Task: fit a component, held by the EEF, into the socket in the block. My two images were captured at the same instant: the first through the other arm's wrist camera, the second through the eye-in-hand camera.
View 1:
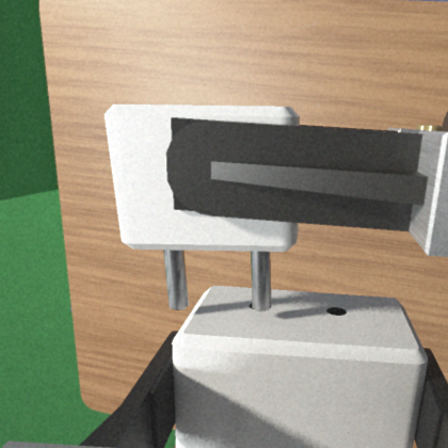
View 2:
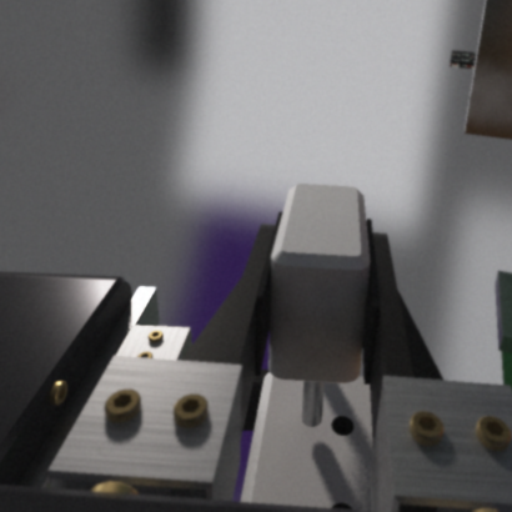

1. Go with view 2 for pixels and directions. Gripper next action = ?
Swing the component's rear end 3° toward the camera, pivoting on its leading end. Move the component 8 mm right and 17 mm toward the camera. Then slide it straight in.
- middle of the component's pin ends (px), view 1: (220, 307)
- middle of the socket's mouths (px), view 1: (298, 308)
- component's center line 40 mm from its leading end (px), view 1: (209, 124)
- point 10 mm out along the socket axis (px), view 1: (300, 270)
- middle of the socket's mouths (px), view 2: (342, 467)
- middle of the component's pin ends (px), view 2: (314, 386)
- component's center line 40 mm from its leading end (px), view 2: (323, 229)
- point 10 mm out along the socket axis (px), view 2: (346, 429)
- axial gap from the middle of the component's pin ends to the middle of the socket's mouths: 2 mm
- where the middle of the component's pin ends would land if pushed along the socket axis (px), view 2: (313, 392)
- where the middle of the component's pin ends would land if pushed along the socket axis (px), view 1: (220, 315)
